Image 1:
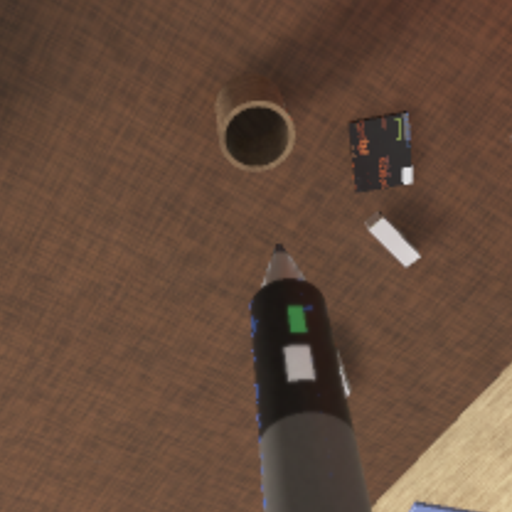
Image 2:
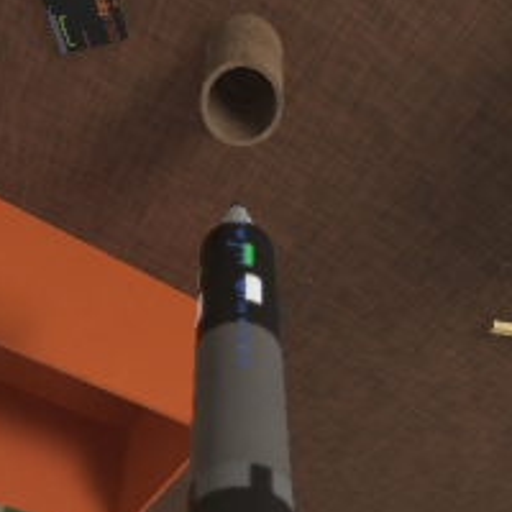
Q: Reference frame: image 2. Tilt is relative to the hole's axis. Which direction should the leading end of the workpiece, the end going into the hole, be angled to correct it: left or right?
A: right

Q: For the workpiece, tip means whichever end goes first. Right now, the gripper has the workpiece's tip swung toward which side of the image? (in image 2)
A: Left

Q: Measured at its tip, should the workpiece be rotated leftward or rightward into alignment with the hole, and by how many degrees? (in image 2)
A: Rightward, 2°

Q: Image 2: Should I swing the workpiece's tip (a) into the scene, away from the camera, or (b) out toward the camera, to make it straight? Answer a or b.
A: b

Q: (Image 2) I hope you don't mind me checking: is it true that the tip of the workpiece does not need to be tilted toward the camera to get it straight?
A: No

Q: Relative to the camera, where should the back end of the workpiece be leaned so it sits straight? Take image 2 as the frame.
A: Away from the camera

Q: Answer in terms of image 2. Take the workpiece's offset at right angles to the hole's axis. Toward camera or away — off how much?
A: 6.0 mm toward the camera.

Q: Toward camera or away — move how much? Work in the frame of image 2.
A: 6.0 mm away from the camera.
